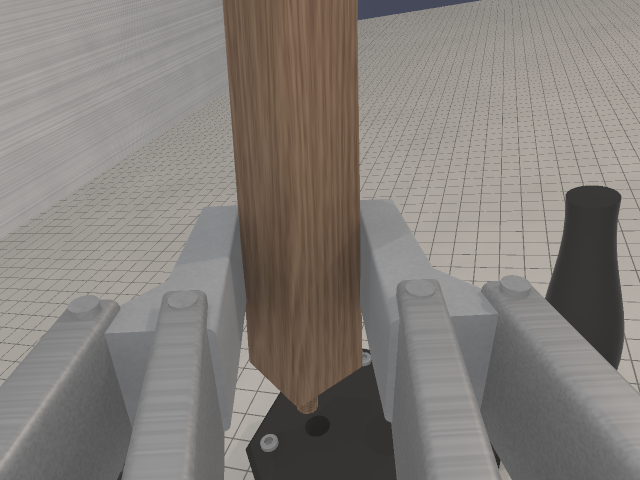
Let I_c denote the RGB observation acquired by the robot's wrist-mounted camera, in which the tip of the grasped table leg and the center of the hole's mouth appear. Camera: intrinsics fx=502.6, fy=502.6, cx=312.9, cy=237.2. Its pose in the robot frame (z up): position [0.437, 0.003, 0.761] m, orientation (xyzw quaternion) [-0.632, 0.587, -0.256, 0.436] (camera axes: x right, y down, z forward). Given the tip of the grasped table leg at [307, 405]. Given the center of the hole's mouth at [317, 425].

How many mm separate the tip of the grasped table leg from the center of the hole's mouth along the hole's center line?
13 mm
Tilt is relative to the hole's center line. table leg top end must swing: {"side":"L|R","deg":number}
{"side":"L","deg":9.3}
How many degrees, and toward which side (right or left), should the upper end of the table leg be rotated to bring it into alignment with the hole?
9.3° to the left
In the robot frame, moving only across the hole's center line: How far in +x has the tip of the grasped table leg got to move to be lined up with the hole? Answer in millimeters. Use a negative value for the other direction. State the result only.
4
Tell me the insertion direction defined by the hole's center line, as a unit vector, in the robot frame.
[0.00, 0.00, -1.00]
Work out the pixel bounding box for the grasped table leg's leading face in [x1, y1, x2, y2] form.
[296, 397, 317, 414]
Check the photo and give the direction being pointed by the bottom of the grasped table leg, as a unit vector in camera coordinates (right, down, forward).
[0.03, 0.87, 0.49]
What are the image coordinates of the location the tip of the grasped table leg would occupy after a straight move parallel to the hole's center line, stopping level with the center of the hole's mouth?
[316, 436]
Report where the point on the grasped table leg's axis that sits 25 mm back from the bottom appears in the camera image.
[304, 334]
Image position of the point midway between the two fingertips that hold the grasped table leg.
[300, 246]
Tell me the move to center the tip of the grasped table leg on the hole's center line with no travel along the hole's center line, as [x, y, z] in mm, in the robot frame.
[3.7, 0.3, 0.0]
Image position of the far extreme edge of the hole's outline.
[314, 416]
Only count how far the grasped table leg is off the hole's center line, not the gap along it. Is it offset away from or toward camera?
Toward
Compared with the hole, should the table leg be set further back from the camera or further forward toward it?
Further back
